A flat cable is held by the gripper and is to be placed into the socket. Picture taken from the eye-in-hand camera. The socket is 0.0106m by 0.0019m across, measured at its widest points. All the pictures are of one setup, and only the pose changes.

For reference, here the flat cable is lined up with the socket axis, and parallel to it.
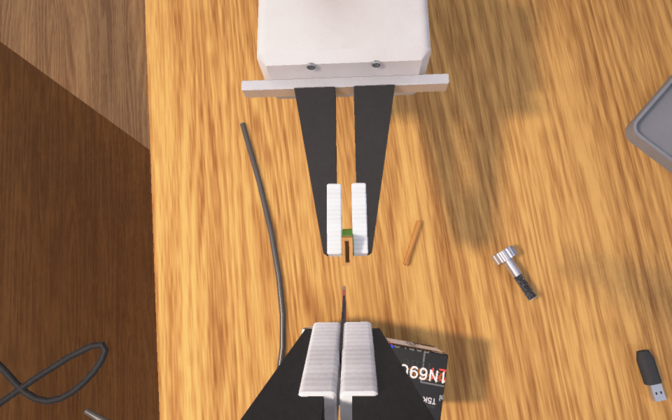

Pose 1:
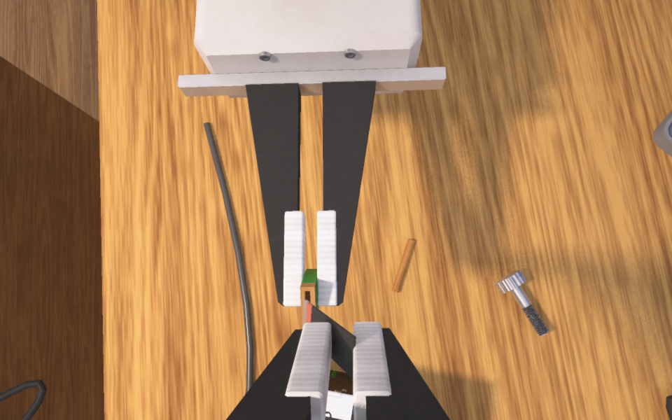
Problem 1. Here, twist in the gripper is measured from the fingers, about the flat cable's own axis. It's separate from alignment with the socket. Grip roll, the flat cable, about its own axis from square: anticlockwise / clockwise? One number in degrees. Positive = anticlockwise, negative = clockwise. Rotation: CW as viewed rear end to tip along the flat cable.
-5
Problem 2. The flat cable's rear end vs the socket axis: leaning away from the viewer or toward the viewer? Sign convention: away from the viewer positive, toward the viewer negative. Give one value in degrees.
-14
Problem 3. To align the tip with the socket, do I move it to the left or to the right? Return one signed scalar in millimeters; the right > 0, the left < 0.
+0.4
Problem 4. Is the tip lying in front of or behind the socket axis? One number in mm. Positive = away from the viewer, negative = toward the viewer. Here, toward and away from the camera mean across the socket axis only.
-1.4
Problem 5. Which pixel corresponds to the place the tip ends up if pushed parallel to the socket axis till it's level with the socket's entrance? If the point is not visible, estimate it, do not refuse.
(307, 301)

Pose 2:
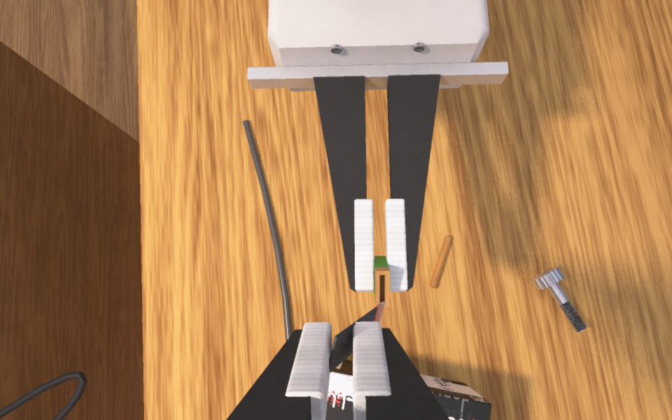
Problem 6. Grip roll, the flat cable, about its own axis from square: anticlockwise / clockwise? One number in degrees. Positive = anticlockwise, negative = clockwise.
-16
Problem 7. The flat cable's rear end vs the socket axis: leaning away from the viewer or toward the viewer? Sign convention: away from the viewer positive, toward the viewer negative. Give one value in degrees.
-12
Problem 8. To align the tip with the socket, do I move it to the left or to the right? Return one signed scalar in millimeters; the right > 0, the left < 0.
+2.4
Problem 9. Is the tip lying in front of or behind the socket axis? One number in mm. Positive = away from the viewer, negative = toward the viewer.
+2.9
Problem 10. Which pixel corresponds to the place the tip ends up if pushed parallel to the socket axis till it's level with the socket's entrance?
(377, 297)

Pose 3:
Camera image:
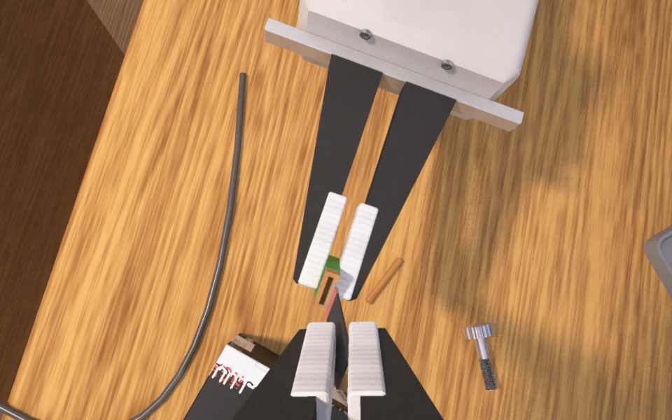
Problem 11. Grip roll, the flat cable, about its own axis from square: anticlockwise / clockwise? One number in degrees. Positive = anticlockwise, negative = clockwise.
-22
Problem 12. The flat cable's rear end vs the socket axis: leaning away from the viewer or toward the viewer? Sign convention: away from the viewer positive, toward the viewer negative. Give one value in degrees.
+2
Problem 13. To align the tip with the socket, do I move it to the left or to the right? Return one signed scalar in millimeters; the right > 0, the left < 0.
-1.4
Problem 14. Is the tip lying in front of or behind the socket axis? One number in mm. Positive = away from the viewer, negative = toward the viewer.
-0.7
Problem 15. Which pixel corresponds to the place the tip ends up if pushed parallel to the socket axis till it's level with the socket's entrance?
(330, 289)

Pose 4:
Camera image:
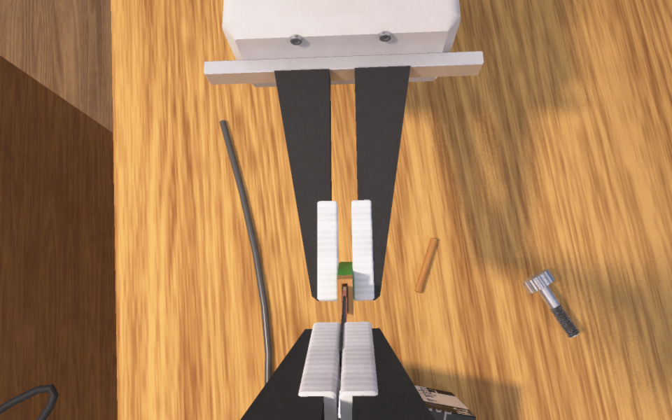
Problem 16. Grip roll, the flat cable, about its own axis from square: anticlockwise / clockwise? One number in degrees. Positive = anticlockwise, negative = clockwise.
0
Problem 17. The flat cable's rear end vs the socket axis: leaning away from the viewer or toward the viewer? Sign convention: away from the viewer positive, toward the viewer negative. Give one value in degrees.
0
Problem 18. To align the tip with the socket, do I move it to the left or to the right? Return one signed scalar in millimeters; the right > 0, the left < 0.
0.0
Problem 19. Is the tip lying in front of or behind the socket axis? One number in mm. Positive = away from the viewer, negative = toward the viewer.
0.0
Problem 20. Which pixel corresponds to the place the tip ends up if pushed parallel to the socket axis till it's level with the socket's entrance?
(345, 299)

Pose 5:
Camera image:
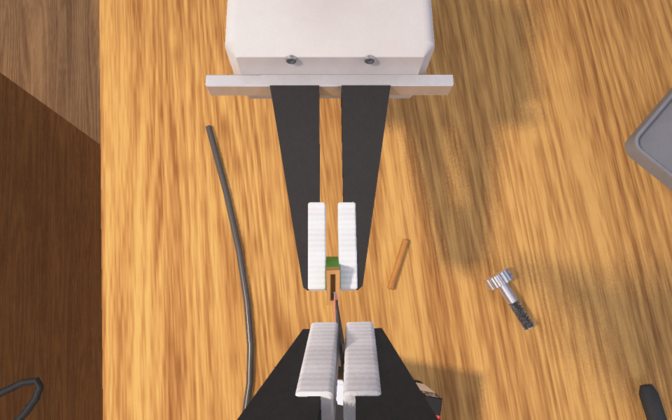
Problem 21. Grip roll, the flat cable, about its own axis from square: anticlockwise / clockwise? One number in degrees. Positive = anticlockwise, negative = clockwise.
0
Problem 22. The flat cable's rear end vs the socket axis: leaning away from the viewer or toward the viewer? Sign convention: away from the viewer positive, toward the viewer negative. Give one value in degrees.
-3
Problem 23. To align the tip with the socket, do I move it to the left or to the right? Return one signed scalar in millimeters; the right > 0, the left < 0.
-0.4
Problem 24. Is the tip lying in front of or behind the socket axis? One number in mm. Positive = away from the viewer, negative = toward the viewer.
-1.4
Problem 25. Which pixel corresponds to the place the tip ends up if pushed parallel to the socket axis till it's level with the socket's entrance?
(334, 284)

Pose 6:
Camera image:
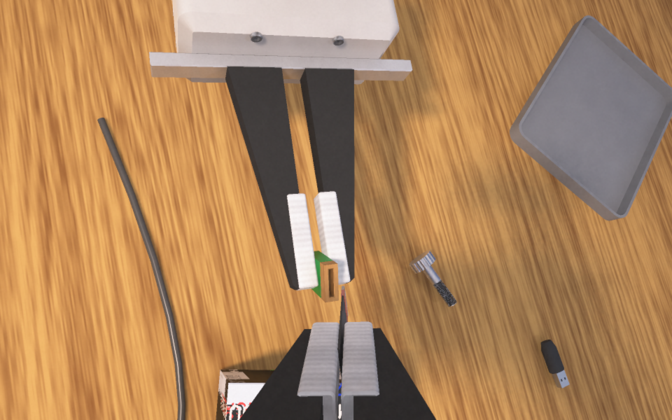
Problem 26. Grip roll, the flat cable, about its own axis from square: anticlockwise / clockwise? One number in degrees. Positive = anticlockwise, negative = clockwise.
+6
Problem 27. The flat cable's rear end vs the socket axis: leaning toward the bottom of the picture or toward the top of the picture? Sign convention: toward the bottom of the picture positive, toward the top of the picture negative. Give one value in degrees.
+1
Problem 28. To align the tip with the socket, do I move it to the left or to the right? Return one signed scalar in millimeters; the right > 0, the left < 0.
0.0
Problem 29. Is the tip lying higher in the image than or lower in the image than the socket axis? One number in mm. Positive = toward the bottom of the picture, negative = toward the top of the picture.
+1.9
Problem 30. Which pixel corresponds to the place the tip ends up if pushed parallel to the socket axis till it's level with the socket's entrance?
(331, 288)

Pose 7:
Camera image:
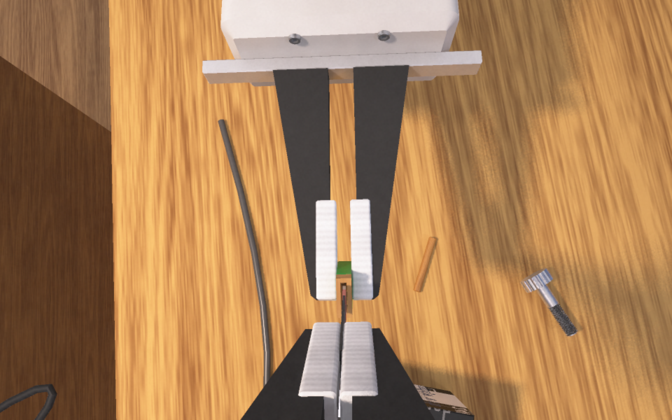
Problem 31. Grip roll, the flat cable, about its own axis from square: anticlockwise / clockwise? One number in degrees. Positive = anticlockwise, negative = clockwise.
0
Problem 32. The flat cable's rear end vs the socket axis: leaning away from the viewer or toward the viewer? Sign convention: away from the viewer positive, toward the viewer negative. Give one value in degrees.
0
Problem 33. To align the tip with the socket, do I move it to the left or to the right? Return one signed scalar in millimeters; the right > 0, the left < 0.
-0.2
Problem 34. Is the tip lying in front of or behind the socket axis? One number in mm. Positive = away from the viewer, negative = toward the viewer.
0.0
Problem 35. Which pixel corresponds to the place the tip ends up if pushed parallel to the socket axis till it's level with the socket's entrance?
(344, 298)
